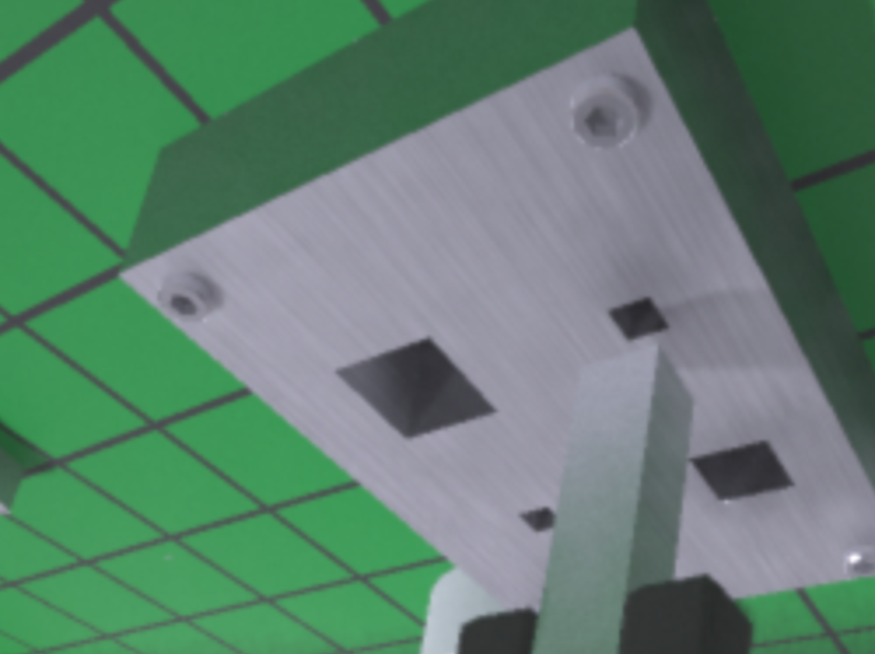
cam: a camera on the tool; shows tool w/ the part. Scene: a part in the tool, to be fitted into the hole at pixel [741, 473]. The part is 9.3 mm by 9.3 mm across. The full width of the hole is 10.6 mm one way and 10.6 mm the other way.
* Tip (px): (638, 384)
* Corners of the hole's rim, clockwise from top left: (688, 459), (766, 440), (794, 486), (719, 502)
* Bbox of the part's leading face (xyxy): [580, 343, 694, 420]
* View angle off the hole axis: 55°
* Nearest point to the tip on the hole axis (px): (739, 520)
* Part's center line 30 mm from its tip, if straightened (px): (613, 627)
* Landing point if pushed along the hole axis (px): (643, 331)
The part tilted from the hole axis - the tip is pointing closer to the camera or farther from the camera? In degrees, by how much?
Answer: Farther, 2°
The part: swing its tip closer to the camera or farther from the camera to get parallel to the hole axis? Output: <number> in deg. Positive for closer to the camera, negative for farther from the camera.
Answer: 2
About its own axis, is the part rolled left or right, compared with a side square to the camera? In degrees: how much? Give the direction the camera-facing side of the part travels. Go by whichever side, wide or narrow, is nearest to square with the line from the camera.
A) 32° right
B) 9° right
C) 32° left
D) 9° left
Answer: C
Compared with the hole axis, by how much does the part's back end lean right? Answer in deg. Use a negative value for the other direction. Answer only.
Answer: -2
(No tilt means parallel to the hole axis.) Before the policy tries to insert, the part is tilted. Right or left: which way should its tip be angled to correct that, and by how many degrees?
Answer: Left, 2 degrees
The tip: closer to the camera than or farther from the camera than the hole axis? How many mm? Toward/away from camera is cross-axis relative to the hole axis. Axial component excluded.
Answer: Closer, 25.8 mm
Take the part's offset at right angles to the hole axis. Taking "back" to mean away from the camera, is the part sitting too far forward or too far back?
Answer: too far forward
